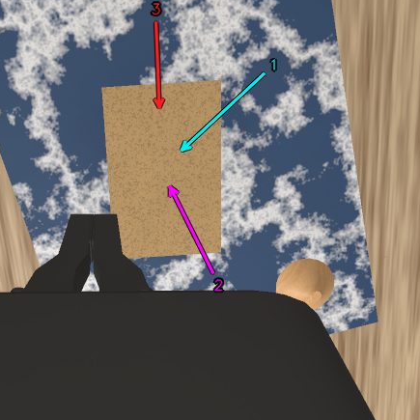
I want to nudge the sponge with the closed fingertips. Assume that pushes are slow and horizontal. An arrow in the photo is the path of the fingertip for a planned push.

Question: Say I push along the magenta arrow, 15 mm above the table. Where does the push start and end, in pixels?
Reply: From (212, 272) to (170, 187)

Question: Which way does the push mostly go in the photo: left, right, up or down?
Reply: up

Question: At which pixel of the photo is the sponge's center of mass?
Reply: (161, 170)

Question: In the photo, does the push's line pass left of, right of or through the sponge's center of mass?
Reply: Through it

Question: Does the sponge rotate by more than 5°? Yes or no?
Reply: No
